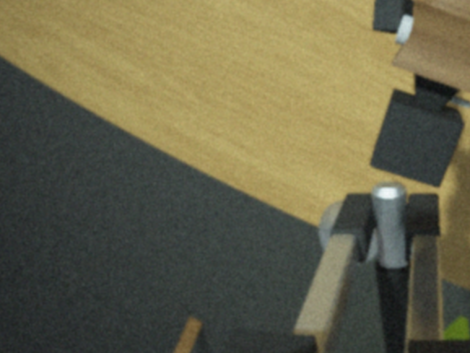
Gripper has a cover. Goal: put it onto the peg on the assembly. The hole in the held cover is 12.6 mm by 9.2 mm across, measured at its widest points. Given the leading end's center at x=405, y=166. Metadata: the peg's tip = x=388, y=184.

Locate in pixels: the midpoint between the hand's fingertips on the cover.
x=459, y=34
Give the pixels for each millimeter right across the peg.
2.9
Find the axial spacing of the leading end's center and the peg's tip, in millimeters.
9.2
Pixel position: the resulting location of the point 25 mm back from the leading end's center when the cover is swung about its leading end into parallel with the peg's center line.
x=403, y=92
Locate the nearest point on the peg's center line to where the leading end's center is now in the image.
x=387, y=161
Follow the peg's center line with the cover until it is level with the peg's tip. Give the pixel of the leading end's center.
x=406, y=190
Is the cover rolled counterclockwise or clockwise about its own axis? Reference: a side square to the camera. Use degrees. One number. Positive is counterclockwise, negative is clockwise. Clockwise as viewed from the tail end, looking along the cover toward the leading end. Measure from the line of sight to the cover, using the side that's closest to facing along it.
6
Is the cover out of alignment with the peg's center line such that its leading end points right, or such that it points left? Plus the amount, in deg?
21° left
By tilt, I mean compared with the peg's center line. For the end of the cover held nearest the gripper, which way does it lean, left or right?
right
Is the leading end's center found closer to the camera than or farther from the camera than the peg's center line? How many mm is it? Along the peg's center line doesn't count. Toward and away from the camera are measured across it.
3.8 mm closer
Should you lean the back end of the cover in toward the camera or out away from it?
toward
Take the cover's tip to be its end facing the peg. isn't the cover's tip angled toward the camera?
yes
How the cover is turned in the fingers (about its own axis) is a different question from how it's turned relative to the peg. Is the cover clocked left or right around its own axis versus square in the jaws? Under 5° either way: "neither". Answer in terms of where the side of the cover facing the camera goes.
right
